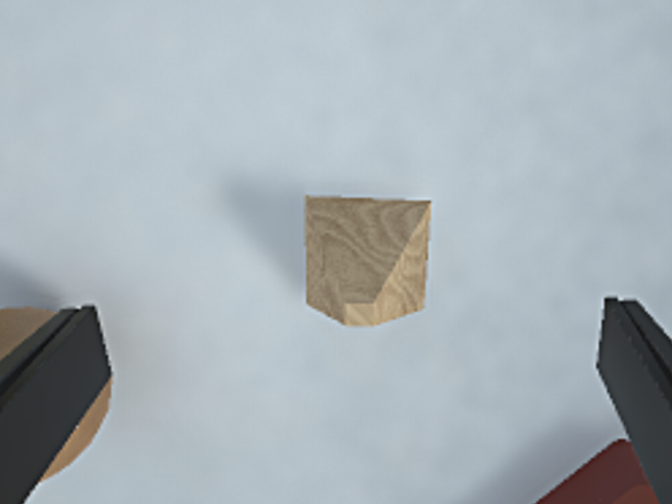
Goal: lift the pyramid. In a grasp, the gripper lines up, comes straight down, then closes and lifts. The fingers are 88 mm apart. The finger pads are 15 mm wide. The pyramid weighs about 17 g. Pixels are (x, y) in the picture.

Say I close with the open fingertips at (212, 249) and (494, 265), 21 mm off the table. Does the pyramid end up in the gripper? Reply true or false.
true
